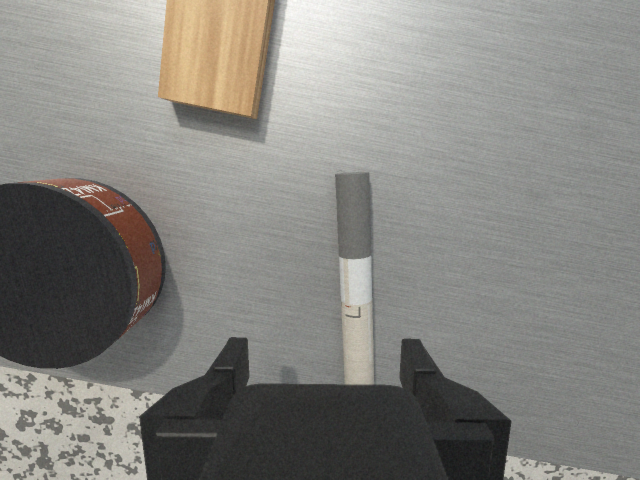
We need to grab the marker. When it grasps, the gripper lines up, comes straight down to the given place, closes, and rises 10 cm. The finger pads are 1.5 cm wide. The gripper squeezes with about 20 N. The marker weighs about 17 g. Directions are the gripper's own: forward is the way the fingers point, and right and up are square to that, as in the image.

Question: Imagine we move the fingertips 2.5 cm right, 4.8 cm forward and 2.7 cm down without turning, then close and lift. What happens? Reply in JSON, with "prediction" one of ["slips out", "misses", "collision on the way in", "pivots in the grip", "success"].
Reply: {"prediction": "success"}

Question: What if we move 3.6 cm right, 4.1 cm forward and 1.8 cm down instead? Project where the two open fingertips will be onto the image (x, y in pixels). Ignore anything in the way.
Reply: (336, 346) and (453, 347)

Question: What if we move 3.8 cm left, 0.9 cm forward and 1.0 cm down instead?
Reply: (164, 366) and (304, 368)

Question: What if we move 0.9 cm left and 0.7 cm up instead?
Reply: (224, 342) and (377, 343)

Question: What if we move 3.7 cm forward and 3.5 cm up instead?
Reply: (261, 249) and (388, 249)
